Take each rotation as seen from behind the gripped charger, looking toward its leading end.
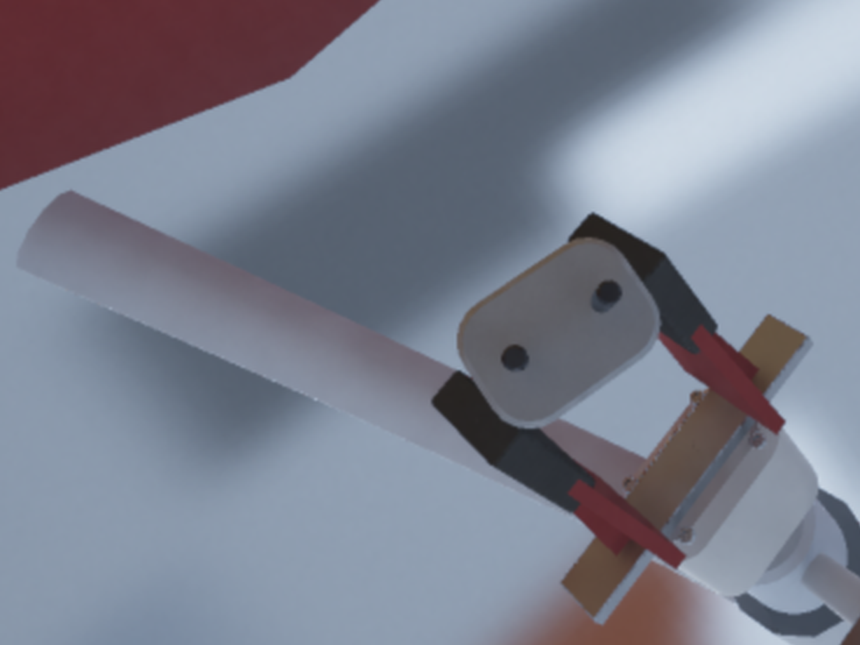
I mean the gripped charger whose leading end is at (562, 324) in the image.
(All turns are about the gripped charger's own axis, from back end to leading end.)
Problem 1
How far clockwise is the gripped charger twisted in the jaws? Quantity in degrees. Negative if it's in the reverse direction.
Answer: -16
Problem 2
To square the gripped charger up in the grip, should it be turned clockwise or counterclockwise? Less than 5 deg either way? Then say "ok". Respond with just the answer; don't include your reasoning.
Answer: clockwise
